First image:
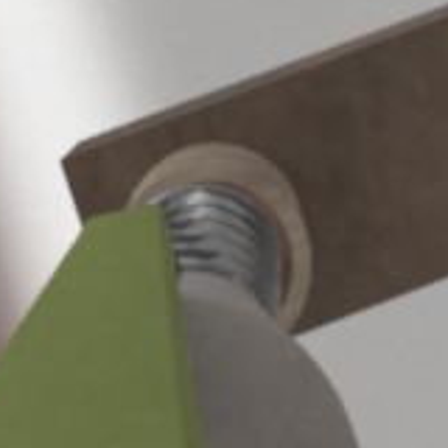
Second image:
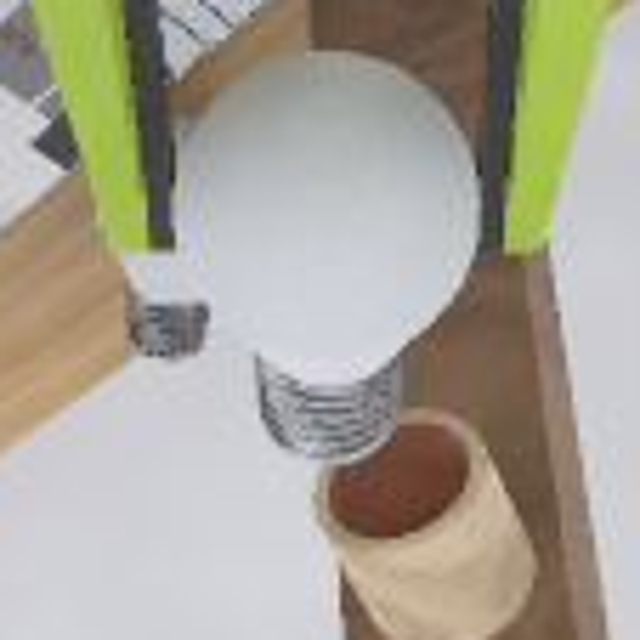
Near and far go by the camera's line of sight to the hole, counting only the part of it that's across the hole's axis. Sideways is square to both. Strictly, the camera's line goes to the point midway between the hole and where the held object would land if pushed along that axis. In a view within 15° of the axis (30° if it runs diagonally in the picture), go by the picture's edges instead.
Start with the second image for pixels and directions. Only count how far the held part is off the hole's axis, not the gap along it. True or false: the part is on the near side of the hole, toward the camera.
False

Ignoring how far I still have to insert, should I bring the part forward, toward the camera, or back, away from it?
I should bring it forward.

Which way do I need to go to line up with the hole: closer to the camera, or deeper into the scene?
Closer to the camera.

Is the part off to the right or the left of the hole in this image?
The left

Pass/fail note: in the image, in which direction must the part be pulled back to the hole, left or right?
Right

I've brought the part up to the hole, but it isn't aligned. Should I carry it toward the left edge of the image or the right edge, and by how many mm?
The right edge, 2 mm

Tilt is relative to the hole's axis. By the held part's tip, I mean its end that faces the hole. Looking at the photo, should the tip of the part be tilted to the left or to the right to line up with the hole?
To the right.

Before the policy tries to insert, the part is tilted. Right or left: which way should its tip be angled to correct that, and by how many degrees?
Right, 15 degrees

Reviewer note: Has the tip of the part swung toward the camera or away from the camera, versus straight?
The tip has swung 16° away from the camera.

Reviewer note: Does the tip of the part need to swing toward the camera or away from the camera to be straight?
The tip needs to swing 16° toward the camera.

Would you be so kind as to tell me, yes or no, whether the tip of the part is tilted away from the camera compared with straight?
Yes
